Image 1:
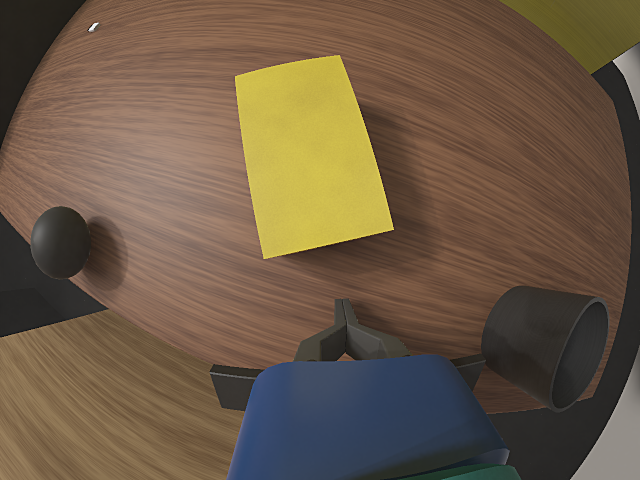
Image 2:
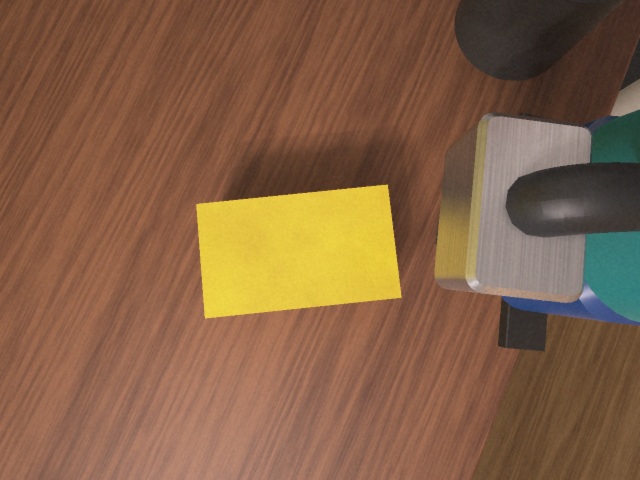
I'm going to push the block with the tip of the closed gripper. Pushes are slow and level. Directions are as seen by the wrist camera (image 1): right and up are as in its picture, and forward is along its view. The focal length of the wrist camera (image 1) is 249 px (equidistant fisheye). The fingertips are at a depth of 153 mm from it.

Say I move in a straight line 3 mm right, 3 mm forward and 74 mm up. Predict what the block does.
It slides, and turns counterclockwise by about 15° (seen from above).

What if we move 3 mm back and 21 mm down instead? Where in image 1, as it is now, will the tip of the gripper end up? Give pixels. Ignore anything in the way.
(341, 344)

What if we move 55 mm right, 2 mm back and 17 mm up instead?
(425, 284)

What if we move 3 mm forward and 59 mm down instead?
(338, 387)

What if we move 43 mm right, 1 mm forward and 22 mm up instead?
(406, 277)
